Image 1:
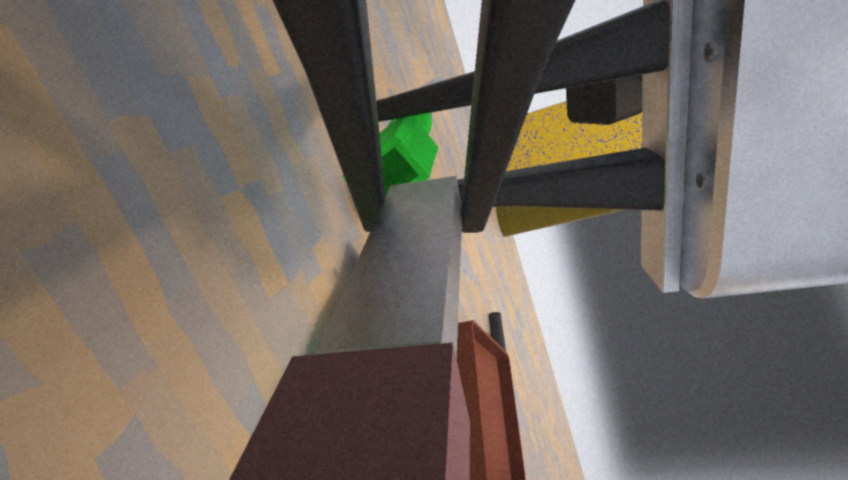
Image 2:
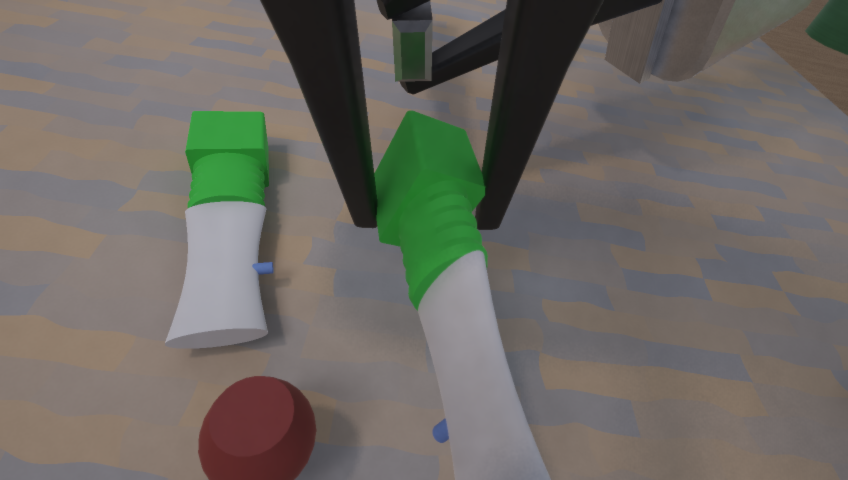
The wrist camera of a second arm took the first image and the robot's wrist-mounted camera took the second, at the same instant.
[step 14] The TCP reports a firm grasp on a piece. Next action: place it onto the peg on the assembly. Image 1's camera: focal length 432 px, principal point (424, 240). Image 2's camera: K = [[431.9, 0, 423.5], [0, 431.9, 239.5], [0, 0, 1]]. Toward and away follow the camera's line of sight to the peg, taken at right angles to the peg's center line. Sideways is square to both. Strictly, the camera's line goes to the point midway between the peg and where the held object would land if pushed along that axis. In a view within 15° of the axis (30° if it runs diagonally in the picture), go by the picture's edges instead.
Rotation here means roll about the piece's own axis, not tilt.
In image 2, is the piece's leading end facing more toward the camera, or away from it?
away
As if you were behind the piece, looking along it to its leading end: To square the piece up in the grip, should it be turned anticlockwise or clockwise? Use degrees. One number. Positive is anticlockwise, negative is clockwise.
27.1
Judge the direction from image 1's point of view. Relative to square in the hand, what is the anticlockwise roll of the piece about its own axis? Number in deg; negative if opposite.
27.1
